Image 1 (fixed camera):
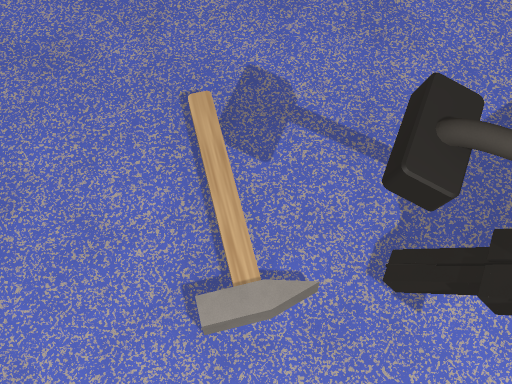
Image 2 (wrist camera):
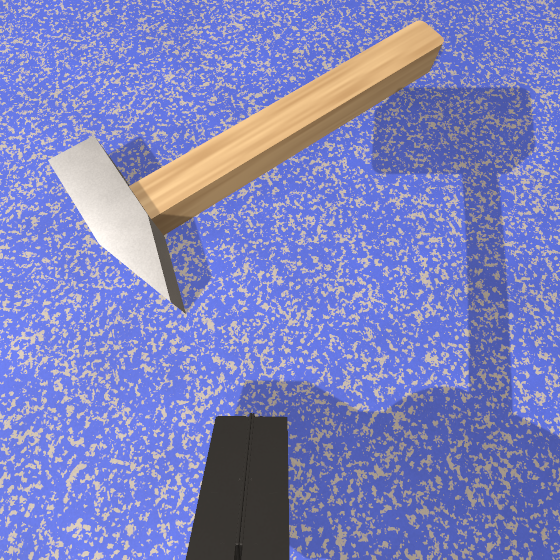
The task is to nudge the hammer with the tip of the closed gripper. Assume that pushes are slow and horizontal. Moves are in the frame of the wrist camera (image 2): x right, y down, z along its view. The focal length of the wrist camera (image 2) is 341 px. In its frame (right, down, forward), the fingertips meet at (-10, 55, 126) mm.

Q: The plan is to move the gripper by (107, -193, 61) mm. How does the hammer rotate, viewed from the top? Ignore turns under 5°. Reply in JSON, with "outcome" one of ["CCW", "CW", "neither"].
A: {"outcome": "neither"}
